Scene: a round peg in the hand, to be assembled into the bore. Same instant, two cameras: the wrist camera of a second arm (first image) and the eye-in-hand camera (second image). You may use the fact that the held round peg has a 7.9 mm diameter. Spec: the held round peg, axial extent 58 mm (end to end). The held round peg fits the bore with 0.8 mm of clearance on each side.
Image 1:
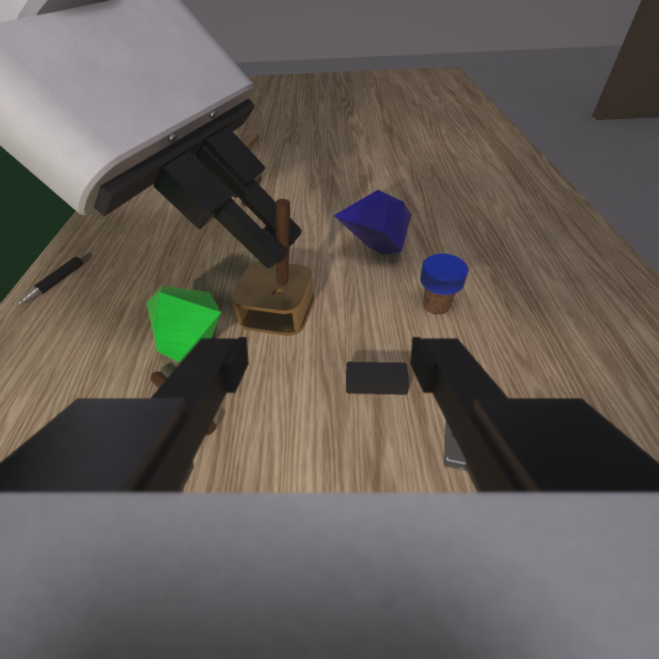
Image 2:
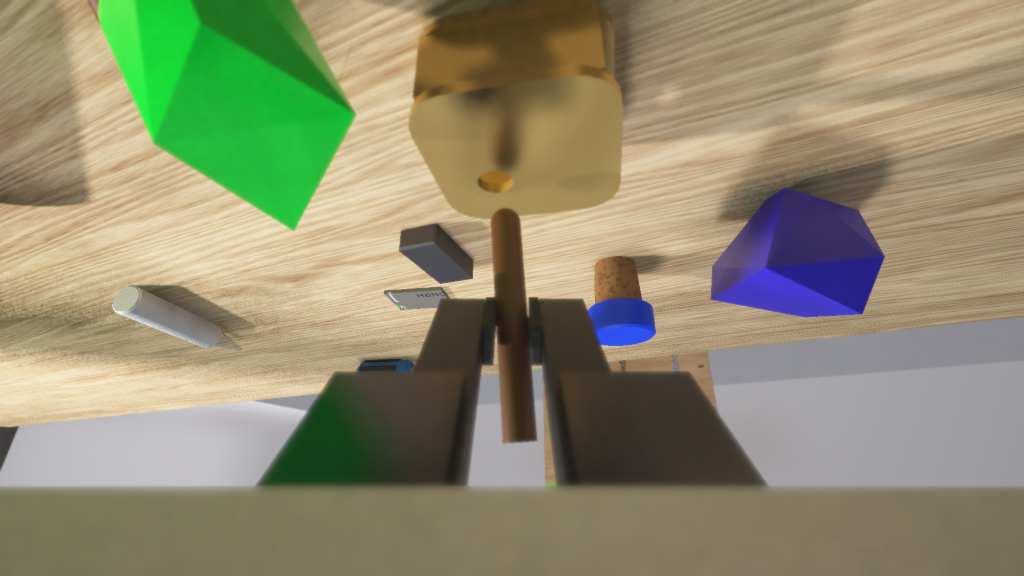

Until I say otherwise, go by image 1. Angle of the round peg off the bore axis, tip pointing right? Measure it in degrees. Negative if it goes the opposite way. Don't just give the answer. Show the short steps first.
Tip at [282, 284]
50 mm back along its center line: [283, 215]
If it were straight, that would be at [271, 216]
The difference has a component of 11.3 px right
At about 1.78 px/mm, that's 11.3 / 1.78 = 6.3 mm
Its back end leans asin(6.3 / 50) = 7° that way, so its tip points left
=> -7
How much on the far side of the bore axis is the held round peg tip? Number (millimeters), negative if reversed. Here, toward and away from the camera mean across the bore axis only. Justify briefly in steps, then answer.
Image 1: tip at [282, 284], bore at [278, 293]
Image 2: tip at [504, 209], bore at [495, 182]
Let g be the gap along the axis, d the offset away from image 1's camera, and s the offset to the right in image 1
s ≈ 3.5 mm
In image 1 it looks 5.6 mm out along the axis: 0.76 g + 0.65 d - 0.01 s = 5.6
In image 2 it looks 7.0 mm out along the axis: 0.81 g - 0.36 d + 0.47 s = 7.0
Solving: g = 6.9 mm, d = 0.6 mm
=> 0.6
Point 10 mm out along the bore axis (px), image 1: [276, 281]
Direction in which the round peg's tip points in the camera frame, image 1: [-0.09, 0.69, 0.72]
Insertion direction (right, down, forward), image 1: [0.03, 0.68, 0.73]
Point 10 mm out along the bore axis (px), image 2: [494, 214]
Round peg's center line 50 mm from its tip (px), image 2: [517, 404]
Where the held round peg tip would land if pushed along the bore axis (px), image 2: [504, 188]
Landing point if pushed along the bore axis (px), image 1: [283, 292]
